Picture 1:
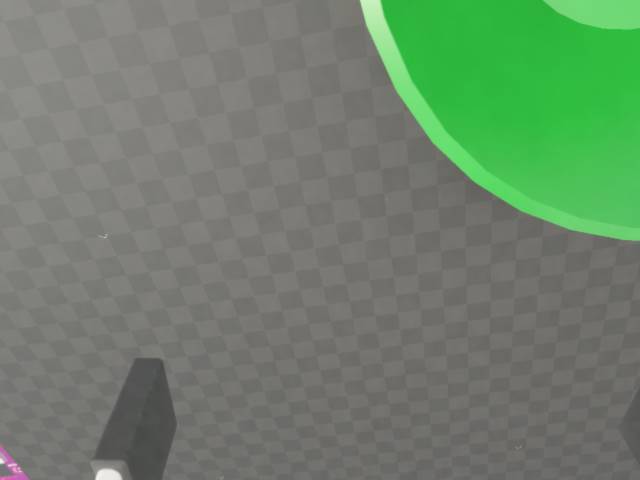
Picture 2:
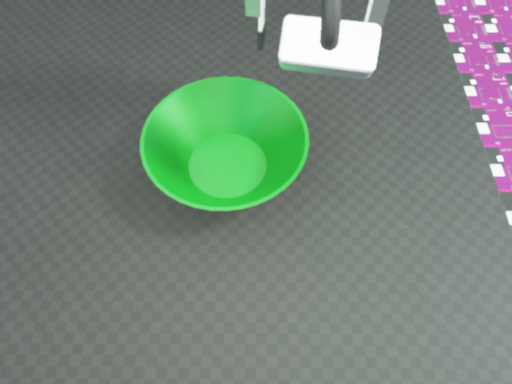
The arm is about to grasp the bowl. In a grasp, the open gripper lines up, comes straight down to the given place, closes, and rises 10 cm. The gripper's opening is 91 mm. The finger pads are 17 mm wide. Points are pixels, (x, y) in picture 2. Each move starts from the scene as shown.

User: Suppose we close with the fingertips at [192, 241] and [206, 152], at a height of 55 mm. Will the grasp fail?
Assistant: Yes

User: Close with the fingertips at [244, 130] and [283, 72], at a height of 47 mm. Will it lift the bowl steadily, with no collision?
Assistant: No
